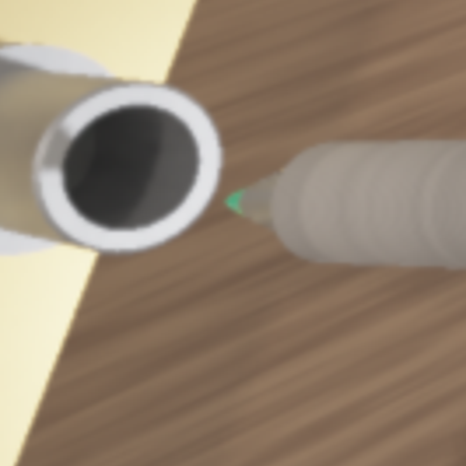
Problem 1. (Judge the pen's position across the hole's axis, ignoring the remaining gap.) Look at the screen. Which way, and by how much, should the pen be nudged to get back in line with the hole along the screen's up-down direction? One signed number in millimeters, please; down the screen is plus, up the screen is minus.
-1.1 mm
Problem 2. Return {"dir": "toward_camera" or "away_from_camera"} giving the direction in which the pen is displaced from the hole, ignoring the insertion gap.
{"dir": "away_from_camera"}
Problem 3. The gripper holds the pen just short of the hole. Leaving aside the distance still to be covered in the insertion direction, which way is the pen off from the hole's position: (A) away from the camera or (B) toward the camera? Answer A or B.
A
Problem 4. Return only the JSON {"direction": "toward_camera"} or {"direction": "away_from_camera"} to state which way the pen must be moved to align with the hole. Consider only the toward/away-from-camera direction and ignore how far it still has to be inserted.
{"direction": "toward_camera"}
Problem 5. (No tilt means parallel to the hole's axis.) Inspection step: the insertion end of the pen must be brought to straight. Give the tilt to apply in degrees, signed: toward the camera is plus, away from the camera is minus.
-4°
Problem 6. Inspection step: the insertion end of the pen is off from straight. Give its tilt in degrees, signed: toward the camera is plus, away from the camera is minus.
4°
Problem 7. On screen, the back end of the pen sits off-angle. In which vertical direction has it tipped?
Up
